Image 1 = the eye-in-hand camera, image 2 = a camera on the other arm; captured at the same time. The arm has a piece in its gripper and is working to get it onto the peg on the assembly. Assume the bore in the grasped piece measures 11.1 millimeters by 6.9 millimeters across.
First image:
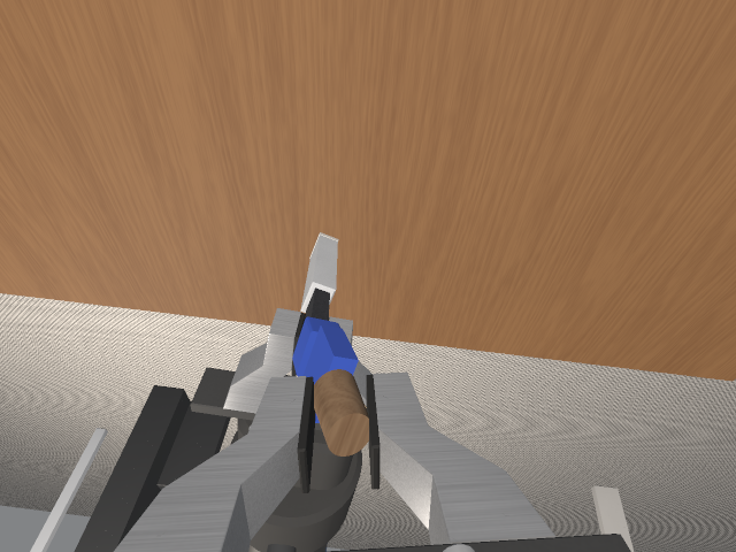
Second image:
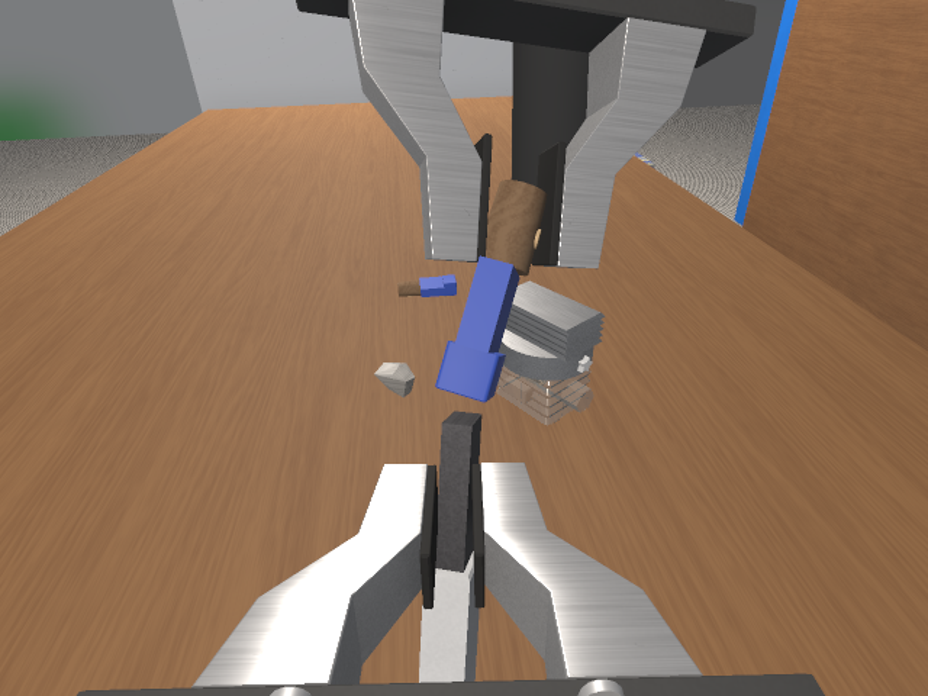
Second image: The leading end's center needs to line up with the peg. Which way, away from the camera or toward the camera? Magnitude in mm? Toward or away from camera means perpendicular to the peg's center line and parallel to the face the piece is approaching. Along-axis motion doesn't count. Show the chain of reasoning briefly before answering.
The second image: leading end at (465, 392), peg at (462, 418)
The first image: leading end at (315, 340), peg at (313, 344)
Let g be the gap along the axis, d the offset away from the second image's camera, and s the offset to the right in the second image
s ≈ 0.4 mm
In the second image it looks 5.5 mm out along the axis: 0.97 g + 0.26 d = 5.5
In the first image it looks -1.3 mm out along the axis: 0.55 g - 0.84 d + 0.04 s = -1.3
Solving: g = 4.5 mm, d = 4.5 mm
Answer: Toward, 4.5 mm
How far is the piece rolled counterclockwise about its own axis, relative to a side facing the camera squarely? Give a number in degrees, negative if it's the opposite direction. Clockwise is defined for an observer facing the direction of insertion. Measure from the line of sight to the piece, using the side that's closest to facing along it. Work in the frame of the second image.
-8
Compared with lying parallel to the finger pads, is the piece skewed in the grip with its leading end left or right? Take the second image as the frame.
Left
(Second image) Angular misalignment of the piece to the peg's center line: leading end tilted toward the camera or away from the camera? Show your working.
If it were straight, the piece would be seen about 78° from end-on
It's seen about 83° from end-on
Its tail end leans 83 - 78 = 5° away from the camera, so its leading end points toward the camera
Answer: Toward
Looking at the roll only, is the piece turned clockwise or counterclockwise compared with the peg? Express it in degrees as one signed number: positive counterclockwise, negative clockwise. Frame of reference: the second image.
2
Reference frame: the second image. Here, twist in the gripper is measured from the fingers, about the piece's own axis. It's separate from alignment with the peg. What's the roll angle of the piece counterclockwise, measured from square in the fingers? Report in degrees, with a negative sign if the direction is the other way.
-21
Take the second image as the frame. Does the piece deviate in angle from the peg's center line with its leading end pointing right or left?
Left
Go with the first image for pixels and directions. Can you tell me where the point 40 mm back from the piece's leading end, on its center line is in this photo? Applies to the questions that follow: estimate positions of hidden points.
(345, 423)
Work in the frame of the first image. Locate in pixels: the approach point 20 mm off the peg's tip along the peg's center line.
(308, 383)
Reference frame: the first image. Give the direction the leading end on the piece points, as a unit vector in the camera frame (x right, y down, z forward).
[-0.30, -0.35, 0.89]
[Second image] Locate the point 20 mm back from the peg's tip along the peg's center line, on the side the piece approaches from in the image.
(467, 320)
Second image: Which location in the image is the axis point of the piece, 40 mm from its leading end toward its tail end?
(518, 208)
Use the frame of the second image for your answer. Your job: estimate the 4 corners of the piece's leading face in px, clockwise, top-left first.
(433, 387), (448, 382), (494, 396), (486, 403)
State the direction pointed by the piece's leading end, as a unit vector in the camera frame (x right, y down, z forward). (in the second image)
[-0.27, 0.96, 0.04]
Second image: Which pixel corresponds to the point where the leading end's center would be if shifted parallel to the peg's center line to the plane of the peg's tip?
(464, 412)
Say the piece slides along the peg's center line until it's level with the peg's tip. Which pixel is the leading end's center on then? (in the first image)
(316, 333)
